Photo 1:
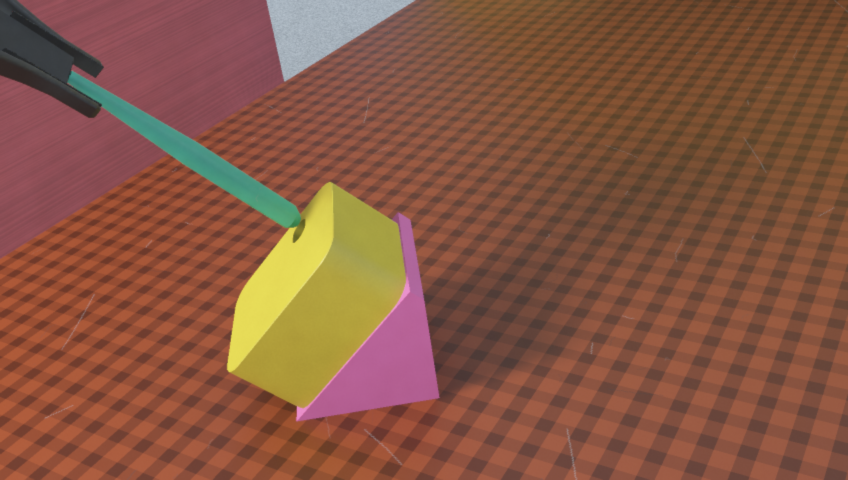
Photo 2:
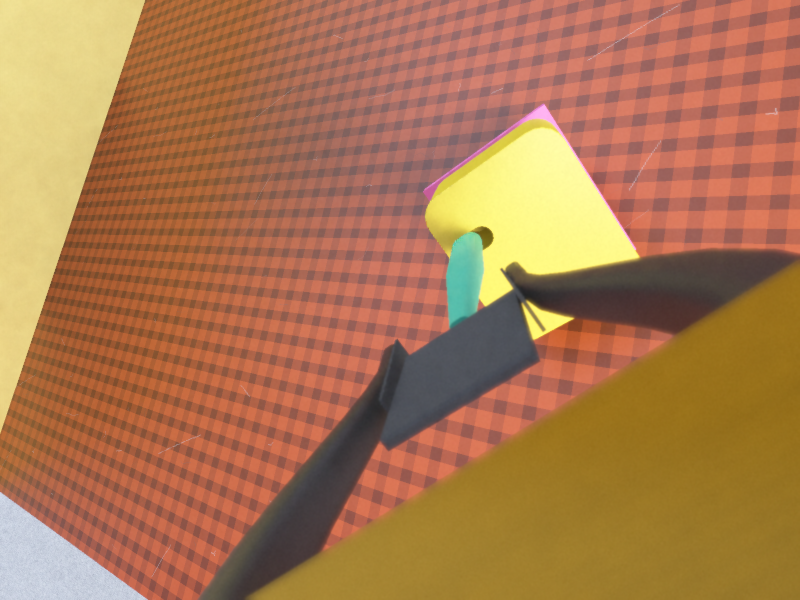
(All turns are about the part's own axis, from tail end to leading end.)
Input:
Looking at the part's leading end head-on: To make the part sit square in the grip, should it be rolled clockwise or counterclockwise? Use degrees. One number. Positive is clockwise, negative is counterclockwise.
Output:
0
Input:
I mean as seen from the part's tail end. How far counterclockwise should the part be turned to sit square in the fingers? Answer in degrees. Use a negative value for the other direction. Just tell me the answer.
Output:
0
